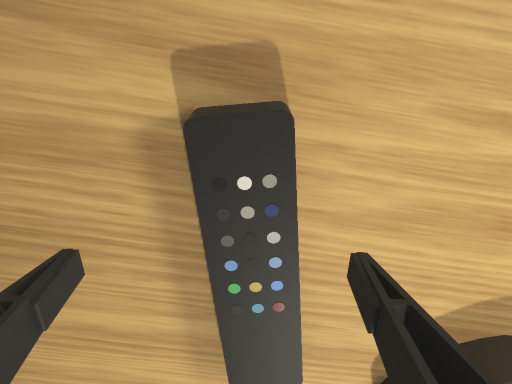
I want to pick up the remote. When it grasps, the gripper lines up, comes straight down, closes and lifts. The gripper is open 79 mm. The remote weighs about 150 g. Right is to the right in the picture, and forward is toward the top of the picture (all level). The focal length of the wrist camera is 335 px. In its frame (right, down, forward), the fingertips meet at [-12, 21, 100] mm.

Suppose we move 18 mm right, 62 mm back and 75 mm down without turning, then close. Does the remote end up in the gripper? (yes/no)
yes

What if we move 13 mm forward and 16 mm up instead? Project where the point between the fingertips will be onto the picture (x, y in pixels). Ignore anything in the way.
[206, 261]

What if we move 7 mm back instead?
[217, 282]

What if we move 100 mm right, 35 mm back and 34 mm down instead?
[457, 277]

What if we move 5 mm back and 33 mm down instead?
[225, 221]

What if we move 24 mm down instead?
[222, 222]

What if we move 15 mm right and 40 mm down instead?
[262, 201]
